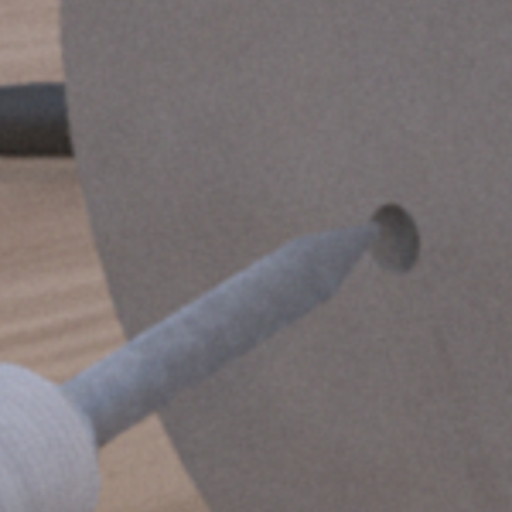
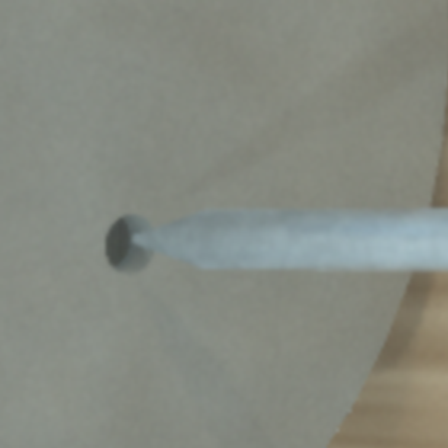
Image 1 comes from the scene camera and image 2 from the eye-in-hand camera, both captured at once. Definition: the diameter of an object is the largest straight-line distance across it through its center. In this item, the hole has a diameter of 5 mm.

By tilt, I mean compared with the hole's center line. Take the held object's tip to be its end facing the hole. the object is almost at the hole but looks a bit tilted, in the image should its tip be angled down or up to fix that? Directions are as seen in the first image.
its tip should be angled down.
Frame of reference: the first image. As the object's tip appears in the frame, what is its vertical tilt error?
Tip tilted up
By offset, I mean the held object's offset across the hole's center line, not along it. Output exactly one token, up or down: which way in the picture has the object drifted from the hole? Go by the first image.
up
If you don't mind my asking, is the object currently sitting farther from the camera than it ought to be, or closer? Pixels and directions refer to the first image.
closer
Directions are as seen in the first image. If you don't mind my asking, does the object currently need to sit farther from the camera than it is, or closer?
farther
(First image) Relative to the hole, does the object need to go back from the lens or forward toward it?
Back from the lens, 1.0 mm.
